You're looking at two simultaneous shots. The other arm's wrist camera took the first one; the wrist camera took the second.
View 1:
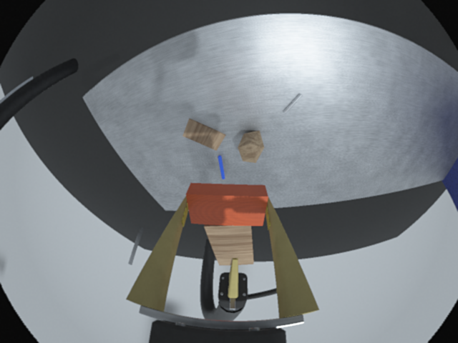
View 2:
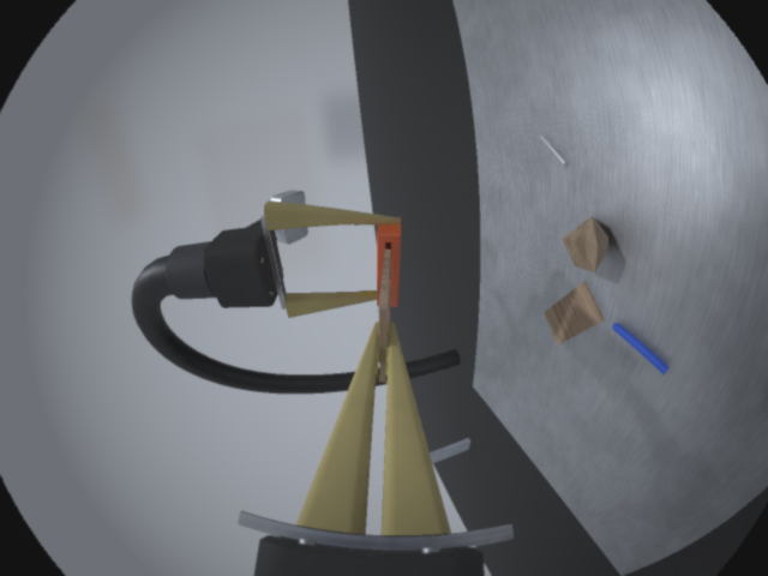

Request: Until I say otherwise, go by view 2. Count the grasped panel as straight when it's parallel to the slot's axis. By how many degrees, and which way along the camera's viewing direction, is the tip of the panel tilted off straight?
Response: 8° away from the camera
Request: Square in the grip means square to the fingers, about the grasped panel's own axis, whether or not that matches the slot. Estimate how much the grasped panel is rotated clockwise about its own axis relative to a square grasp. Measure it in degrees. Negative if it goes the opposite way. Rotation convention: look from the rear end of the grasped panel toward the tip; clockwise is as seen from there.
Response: 0
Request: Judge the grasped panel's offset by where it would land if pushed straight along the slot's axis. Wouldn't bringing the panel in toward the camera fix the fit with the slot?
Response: Yes
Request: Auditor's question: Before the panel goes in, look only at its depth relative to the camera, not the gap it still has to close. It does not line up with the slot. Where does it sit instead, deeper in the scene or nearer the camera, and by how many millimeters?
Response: Deeper in the scene, 3.2 mm
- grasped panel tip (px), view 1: (227, 224)
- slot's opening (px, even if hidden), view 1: (230, 219)
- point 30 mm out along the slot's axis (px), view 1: (230, 237)
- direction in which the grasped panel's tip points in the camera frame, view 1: [-0.12, -0.87, -0.48]
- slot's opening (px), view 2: (388, 270)
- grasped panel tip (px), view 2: (387, 278)
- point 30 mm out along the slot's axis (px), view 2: (386, 292)
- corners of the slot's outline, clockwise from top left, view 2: (385, 242), (391, 242), (390, 295), (384, 295)
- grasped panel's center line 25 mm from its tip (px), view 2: (386, 293)
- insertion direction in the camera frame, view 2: [0.02, -0.59, 0.80]
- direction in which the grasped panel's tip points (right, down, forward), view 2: [0.02, -0.47, 0.88]
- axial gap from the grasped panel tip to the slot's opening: 0.0072 m
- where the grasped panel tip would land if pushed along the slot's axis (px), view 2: (388, 274)
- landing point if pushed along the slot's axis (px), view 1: (227, 219)
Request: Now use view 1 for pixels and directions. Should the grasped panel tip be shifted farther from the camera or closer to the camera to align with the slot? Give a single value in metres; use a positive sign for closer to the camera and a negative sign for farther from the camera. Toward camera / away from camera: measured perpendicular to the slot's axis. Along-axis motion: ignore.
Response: 0.0002
